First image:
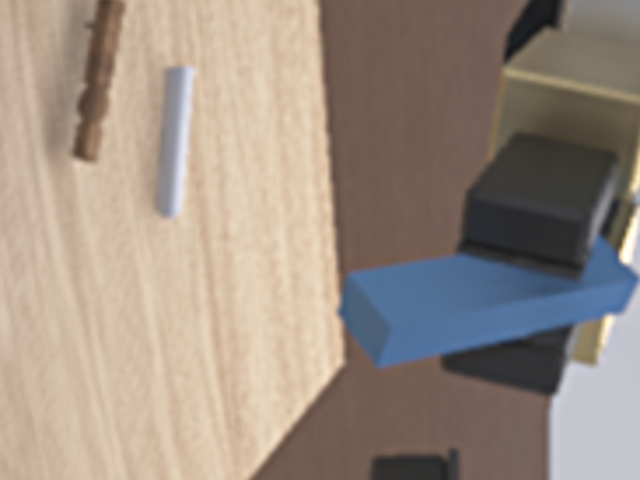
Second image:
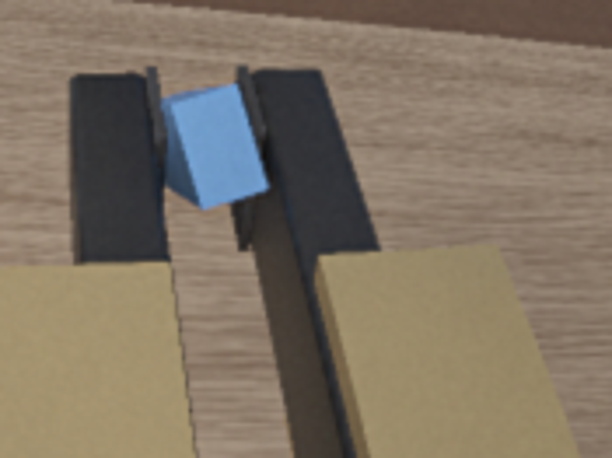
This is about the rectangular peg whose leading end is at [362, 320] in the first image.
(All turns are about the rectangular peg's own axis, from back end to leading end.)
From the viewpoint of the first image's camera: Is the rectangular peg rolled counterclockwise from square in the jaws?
No
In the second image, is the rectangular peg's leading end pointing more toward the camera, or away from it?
Away
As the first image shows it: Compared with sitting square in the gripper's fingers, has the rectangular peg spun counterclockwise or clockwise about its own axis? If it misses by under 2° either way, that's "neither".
Clockwise
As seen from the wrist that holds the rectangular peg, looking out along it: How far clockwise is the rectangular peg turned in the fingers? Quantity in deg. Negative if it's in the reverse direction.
-16
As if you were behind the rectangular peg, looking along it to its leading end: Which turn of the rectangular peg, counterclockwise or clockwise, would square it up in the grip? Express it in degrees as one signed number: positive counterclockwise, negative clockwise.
-16
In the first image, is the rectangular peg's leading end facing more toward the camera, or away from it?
Toward
